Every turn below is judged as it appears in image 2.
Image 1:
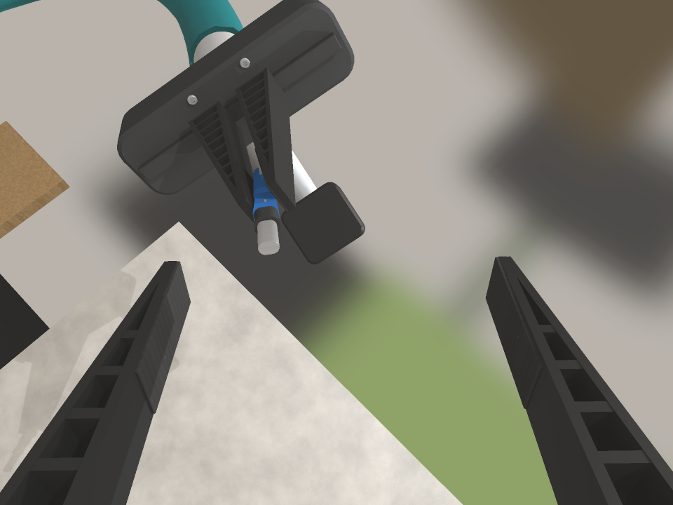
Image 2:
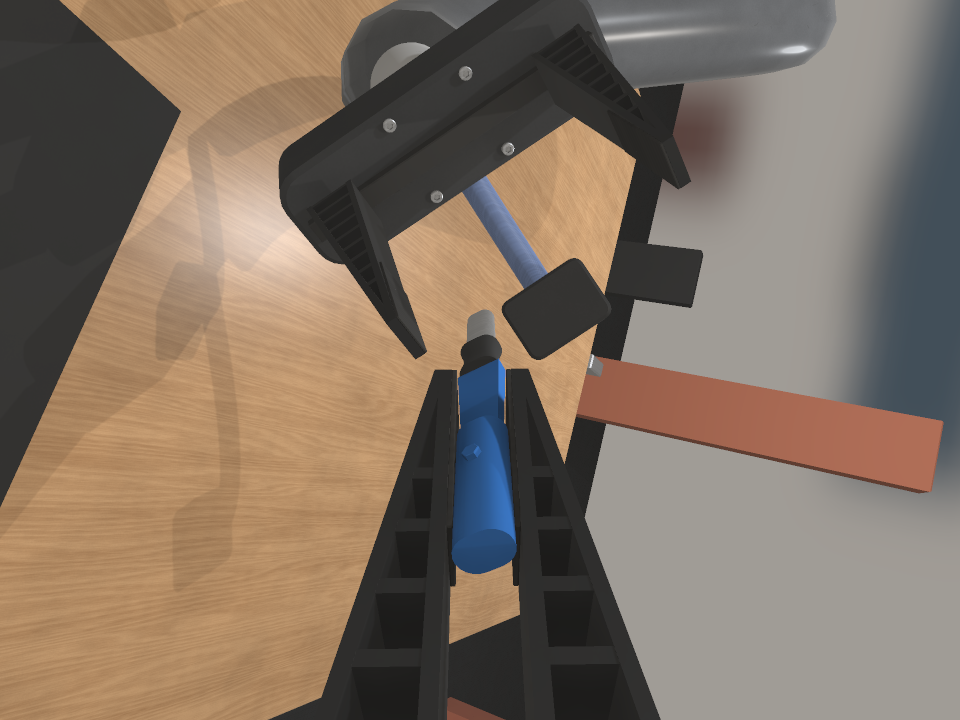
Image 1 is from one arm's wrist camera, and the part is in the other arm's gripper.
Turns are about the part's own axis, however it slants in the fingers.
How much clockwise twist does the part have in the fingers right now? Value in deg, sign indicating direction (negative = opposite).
-27
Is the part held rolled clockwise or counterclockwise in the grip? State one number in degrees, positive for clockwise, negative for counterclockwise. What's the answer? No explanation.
-27
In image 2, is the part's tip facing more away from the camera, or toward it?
Away
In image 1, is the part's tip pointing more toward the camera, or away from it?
Toward
